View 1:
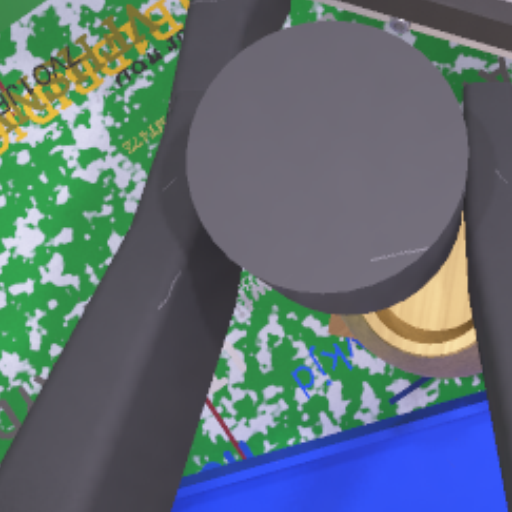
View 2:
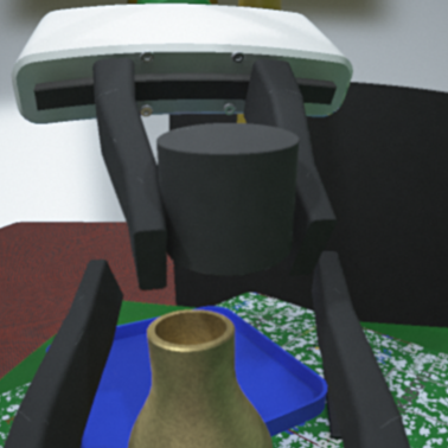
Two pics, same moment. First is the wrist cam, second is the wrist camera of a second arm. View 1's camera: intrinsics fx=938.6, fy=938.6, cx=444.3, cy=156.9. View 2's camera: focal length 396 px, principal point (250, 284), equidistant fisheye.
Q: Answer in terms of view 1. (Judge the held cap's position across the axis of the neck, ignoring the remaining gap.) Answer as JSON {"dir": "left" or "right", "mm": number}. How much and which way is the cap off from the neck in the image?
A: {"dir": "left", "mm": 9.4}
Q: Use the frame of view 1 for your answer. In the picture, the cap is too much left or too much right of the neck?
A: Too much left
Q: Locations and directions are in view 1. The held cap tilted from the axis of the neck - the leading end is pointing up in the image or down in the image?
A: down
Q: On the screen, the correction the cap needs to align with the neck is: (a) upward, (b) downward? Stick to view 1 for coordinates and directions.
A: (b) downward
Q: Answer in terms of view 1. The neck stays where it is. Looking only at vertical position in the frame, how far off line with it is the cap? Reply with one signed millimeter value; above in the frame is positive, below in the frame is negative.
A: +14.0 mm
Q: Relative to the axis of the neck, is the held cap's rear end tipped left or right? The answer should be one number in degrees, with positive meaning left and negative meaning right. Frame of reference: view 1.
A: -3
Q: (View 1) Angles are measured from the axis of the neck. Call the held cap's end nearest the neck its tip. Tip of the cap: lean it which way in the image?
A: Right
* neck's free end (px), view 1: (429, 278)
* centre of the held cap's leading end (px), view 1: (350, 201)
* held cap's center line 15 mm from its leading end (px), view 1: (339, 177)
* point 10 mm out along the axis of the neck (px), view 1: (425, 284)
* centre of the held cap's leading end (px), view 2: (228, 242)
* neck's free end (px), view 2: (190, 327)
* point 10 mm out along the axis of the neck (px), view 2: (189, 297)
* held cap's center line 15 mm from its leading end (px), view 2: (227, 187)
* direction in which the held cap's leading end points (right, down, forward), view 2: [-0.02, 0.83, 0.56]
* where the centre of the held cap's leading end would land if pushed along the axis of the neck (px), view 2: (229, 345)
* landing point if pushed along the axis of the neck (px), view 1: (376, 198)
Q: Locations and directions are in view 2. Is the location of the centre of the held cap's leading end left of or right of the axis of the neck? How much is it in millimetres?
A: 11.4 mm right
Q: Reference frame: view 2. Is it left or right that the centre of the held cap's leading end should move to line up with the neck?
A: left
